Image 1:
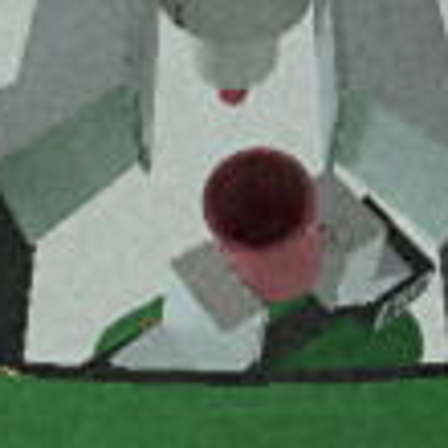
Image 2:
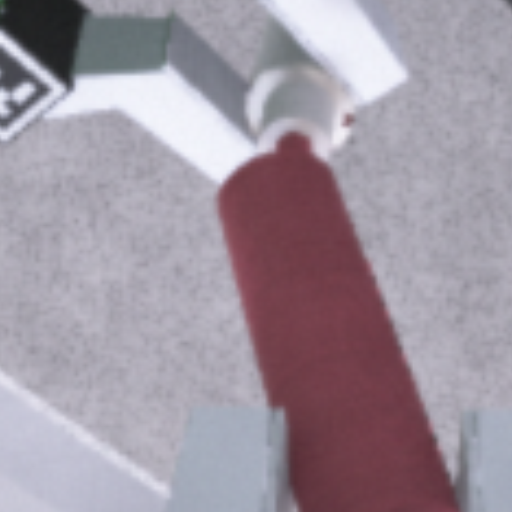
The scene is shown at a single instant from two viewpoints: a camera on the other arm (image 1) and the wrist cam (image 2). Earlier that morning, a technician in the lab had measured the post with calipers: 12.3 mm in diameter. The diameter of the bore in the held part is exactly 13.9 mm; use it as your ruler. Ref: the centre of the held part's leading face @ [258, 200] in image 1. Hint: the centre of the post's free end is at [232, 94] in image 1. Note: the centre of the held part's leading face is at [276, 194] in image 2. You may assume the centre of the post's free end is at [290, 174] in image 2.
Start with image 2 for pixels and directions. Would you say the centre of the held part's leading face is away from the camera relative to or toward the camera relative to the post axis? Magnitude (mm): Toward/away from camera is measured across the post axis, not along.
Toward, 7 mm

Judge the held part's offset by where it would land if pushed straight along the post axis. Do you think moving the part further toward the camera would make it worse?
Yes

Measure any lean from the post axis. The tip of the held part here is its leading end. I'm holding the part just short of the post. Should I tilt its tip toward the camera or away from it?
Away from the camera.

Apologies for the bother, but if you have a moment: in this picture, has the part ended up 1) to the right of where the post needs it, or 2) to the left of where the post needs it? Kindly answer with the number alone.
2

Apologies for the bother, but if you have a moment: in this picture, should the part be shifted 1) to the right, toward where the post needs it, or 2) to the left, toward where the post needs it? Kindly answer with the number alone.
1

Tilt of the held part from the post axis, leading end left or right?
Left

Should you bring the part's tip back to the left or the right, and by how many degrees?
The right, 18°
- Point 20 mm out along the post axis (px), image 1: [229, 177]
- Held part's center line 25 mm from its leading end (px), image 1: [269, 233]
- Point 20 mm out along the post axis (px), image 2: [279, 254]
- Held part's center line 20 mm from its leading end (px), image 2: [312, 308]
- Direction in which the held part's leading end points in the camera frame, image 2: [-0.27, -0.76, 0.59]
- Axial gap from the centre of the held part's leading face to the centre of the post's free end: 17 mm
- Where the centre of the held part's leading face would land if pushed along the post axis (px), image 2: [285, 132]
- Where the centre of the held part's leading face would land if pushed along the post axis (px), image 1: [263, 131]
